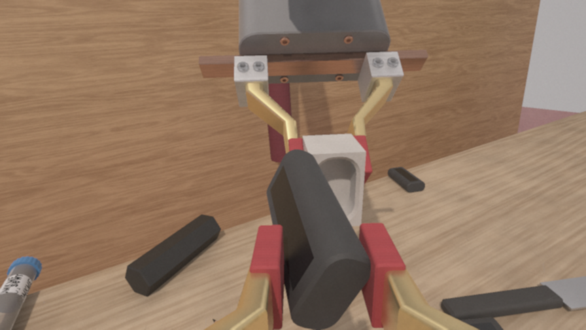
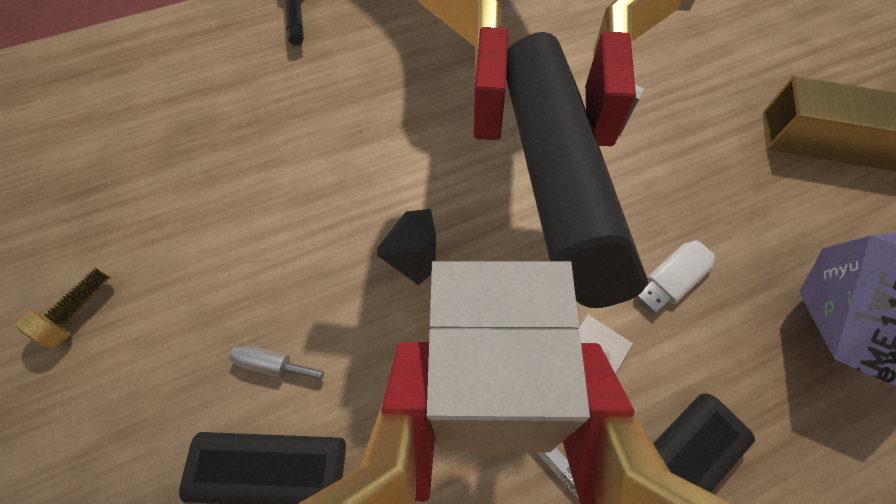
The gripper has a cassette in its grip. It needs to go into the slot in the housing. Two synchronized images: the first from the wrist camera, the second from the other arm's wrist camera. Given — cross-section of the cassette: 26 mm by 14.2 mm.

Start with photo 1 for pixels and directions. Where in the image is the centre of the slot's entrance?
[336, 192]
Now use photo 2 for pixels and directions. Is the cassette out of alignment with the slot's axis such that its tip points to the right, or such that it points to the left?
right
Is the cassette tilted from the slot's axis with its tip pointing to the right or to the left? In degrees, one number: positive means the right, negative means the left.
+7
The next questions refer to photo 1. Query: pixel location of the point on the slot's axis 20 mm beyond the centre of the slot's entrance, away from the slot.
[347, 216]
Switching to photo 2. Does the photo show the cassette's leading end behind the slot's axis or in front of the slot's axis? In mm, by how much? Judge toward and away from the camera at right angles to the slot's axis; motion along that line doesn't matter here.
5 mm in front
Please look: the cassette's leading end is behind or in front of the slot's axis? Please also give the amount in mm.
5 mm in front
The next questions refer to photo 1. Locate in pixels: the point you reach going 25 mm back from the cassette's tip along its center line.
[303, 213]
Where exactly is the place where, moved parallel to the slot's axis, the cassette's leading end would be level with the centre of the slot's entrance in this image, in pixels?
[290, 176]
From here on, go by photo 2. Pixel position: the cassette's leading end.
[602, 279]
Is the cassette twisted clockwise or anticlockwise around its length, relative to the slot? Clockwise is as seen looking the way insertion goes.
clockwise
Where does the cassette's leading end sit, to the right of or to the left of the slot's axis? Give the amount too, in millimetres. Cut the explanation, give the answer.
21 mm right
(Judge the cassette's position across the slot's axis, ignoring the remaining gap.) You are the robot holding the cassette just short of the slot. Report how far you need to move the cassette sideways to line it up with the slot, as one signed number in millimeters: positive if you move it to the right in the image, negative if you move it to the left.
-21 mm
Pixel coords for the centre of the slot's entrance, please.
[495, 303]
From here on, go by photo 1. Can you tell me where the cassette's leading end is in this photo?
[290, 177]
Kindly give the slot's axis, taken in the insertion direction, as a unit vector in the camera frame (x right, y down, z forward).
[-0.07, -0.38, 0.92]
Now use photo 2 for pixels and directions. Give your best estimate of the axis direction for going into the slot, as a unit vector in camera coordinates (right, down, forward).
[-0.02, 0.87, -0.49]
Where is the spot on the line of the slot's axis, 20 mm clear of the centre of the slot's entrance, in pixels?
[492, 218]
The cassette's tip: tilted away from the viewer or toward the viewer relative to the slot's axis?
toward
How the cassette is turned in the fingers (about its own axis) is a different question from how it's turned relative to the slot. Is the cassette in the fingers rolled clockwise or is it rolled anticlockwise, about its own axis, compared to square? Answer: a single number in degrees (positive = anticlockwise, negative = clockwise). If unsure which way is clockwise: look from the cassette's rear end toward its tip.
-28
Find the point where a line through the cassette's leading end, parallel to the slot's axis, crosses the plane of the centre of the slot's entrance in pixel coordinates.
[603, 284]
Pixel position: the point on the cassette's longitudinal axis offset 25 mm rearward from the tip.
[572, 179]
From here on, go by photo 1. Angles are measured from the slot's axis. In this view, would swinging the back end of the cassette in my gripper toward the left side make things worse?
No
